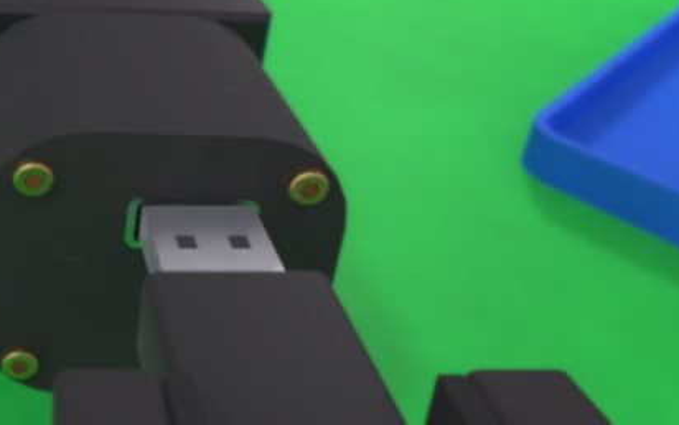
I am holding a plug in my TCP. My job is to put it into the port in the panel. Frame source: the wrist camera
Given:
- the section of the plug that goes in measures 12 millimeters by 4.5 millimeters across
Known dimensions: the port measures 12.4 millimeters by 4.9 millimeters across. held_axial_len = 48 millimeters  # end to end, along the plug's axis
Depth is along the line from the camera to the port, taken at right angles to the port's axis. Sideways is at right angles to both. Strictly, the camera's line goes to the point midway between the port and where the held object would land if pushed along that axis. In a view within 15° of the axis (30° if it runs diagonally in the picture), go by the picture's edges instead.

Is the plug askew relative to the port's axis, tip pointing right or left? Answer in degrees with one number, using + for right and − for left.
0
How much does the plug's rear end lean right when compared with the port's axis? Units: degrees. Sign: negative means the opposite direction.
0
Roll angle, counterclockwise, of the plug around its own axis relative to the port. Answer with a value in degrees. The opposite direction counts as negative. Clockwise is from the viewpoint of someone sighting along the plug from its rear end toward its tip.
+2
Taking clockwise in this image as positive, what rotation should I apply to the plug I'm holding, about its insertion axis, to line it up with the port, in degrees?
+2°
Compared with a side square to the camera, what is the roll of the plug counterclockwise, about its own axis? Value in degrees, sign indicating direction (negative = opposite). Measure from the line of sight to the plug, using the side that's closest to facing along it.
-22
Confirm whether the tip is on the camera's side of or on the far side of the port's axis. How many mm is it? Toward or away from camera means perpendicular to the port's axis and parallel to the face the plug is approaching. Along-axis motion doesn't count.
Camera's side, 1.1 mm
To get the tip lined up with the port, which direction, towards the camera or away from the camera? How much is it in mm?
Away, 1.1 mm
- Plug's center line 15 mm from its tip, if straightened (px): (238, 334)
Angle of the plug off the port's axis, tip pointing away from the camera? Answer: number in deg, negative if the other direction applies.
-1
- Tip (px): (195, 221)
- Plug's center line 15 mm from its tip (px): (238, 335)
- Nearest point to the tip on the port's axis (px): (193, 230)
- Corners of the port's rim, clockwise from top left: (137, 203), (251, 207), (244, 244), (132, 240)
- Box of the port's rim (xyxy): [132, 203, 251, 244]
